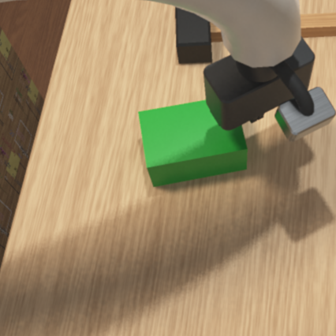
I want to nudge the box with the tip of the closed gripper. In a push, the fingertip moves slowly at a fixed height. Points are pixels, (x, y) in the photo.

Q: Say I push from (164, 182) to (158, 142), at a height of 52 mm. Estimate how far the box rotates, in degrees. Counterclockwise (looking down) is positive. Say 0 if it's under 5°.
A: -25
